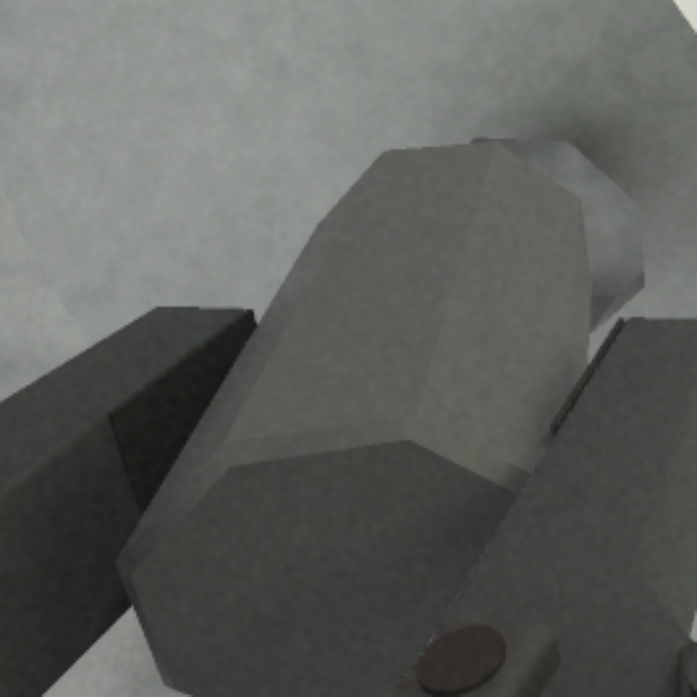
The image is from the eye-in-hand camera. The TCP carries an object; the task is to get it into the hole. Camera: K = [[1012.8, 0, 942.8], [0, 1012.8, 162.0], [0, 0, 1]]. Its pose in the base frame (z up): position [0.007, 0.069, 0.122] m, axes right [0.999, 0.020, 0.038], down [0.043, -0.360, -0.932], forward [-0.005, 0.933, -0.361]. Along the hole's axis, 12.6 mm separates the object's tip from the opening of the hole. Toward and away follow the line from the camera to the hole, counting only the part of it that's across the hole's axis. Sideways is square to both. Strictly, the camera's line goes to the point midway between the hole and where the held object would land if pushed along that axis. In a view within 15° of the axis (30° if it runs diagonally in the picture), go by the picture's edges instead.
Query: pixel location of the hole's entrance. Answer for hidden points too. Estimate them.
(533, 241)
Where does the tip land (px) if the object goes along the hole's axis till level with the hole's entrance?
(505, 210)
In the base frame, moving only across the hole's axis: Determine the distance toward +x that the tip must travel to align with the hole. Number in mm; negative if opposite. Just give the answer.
3
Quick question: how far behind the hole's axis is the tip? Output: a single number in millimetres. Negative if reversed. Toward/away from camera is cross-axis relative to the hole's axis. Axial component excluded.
-1
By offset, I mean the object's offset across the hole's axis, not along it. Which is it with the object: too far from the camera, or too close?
Too close to the camera, 1 mm.
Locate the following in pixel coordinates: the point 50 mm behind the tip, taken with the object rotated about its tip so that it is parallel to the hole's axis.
(176, 525)
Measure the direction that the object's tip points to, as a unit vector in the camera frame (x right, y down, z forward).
[-0.28, -0.38, 0.88]
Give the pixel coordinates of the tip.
(463, 251)
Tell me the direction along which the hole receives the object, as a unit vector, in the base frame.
[0.00, 1.00, 0.00]
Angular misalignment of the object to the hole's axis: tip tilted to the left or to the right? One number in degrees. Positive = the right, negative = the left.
-14
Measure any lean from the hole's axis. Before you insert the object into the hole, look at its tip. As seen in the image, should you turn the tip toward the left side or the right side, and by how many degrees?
The right side, 14 degrees
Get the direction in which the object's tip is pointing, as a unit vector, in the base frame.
[-0.30, 0.95, 0.03]
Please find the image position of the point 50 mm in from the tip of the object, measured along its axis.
(381, 527)
